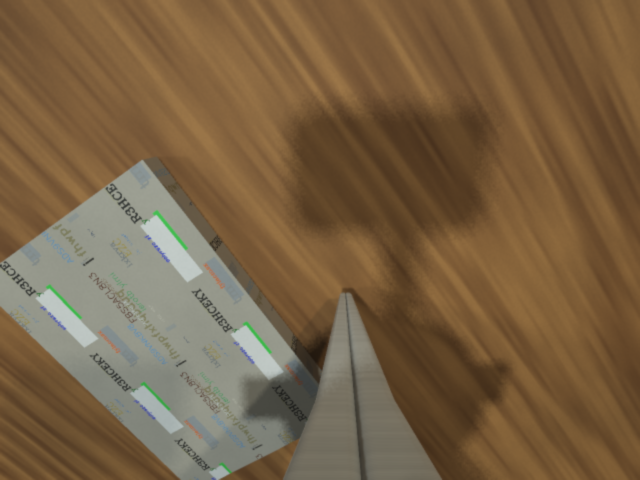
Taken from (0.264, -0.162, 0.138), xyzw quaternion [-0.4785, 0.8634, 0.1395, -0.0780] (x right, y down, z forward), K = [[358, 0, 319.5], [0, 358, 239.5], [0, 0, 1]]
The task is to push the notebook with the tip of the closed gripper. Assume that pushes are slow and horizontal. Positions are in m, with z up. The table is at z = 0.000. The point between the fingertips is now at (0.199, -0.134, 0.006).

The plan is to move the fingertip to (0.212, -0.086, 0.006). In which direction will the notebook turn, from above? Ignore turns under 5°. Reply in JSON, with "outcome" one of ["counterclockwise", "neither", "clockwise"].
{"outcome": "neither"}
